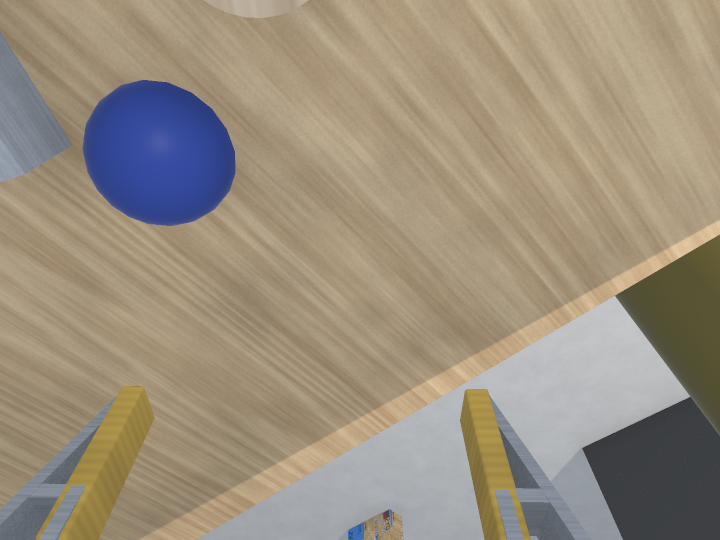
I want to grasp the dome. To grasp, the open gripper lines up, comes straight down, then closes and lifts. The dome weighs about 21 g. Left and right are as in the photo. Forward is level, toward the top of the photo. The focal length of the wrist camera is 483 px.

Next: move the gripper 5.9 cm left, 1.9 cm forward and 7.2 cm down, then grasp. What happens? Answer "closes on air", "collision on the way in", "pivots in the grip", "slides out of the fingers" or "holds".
slides out of the fingers
